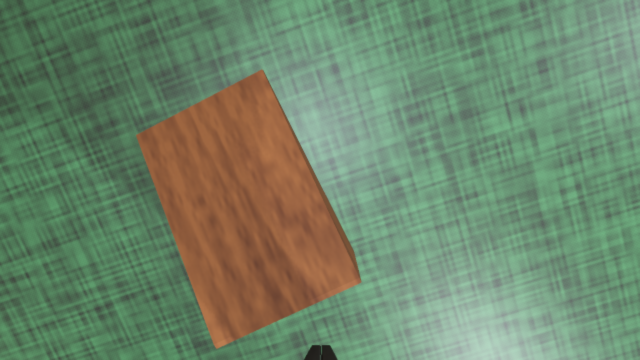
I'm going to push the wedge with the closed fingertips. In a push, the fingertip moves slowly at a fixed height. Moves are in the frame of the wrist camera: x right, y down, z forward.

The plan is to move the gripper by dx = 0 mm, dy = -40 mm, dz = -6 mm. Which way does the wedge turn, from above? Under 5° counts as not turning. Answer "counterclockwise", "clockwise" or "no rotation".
counterclockwise

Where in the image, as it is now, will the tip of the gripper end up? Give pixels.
(321, 262)

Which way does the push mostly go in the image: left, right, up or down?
up

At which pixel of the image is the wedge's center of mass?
(257, 225)
